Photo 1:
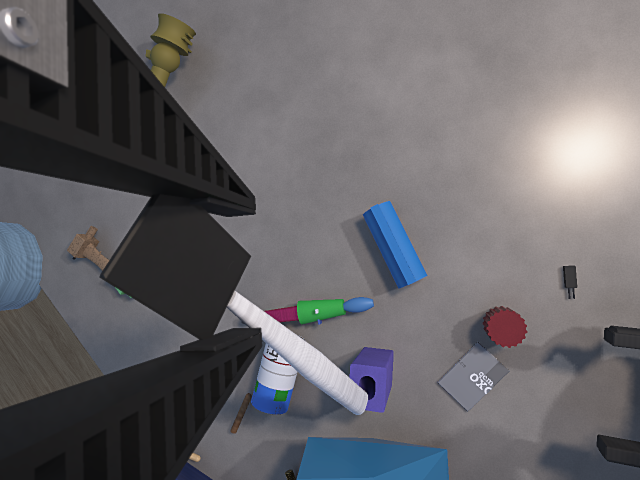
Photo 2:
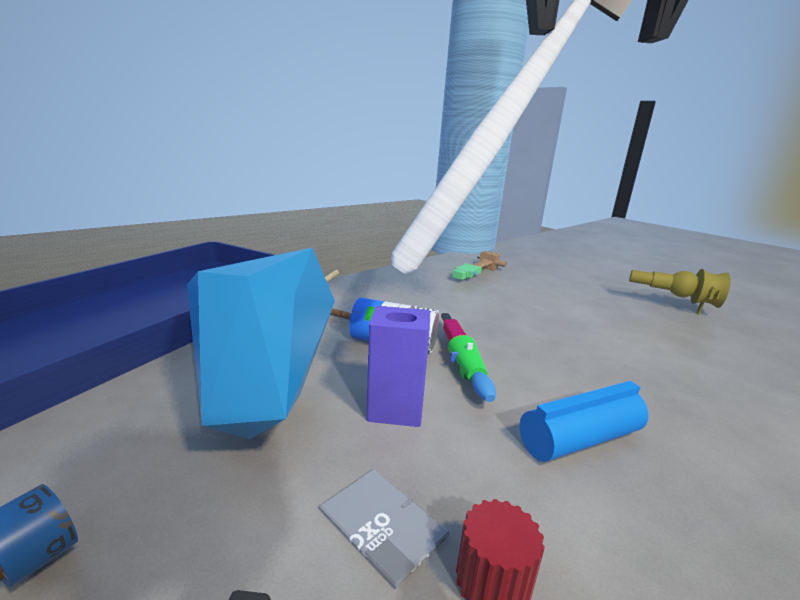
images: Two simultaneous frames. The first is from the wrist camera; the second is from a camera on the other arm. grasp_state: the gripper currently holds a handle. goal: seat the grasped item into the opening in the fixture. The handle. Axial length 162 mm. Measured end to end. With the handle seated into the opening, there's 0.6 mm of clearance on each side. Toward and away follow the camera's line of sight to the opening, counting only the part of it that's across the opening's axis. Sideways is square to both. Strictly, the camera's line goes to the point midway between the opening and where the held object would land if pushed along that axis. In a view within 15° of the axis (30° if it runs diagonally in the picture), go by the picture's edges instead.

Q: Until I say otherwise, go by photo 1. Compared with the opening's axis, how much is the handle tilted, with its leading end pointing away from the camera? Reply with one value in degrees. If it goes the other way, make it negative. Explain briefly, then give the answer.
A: Leading end at (362, 404)
50 mm back along its center line: (323, 373)
If it were straight, that would be at (343, 445)
The difference has a component of 44.0 px nearer to the camera
At about 2.33 px/mm, that's 44.0 / 2.33 = 18.9 mm
Its tail end leans asin(18.9 / 50) = 22° that way, so its leading end points further from the camera
Final answer: +22
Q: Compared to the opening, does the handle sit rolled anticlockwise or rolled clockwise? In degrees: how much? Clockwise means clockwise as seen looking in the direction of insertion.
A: 7° clockwise
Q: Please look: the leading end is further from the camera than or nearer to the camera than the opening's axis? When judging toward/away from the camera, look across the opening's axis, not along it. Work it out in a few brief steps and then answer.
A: Photo 1: leading end at (362, 404), opening at (367, 387)
Photo 2: leading end at (398, 269), opening at (401, 317)
Let g be the gap along the axis, d the offset away from photo 1's camera, and s the offset to the right in photo 1
s ≈ 1.3 mm
In photo 1 it looks 8.5 mm out along the axis: 0.31 g + 0.95 d - 0.01 s = 8.5
In photo 2 it looks 19.6 mm out along the axis: 0.91 g + 0.18 d - 0.38 s = 19.6
Solving: g = 21.7 mm, d = 1.9 mm
Final answer: Further
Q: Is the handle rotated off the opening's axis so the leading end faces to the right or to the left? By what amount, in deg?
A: 24° right
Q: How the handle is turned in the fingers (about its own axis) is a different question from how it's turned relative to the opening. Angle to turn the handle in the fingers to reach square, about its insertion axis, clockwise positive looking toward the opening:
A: -10°
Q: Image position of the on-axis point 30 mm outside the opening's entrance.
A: (358, 405)
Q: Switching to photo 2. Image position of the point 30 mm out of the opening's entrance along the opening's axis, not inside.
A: (405, 249)
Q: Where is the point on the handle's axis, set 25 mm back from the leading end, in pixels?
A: (433, 218)
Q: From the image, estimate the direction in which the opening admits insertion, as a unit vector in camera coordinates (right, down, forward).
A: [-0.05, 0.92, 0.38]
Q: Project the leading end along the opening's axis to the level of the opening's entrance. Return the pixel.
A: (396, 317)
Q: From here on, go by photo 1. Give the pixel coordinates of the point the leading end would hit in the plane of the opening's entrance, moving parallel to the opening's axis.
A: (367, 392)
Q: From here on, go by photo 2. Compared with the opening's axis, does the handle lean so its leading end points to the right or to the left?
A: Left
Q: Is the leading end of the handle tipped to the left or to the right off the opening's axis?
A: Left
